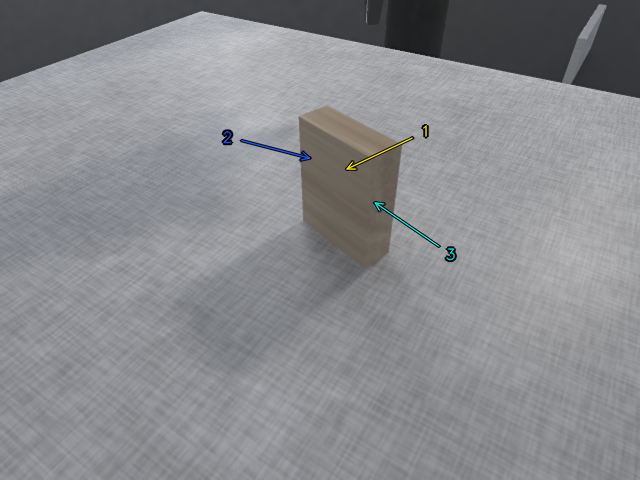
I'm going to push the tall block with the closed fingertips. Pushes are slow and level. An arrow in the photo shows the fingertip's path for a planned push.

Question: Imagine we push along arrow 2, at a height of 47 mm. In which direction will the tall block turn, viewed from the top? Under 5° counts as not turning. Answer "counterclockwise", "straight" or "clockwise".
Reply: straight
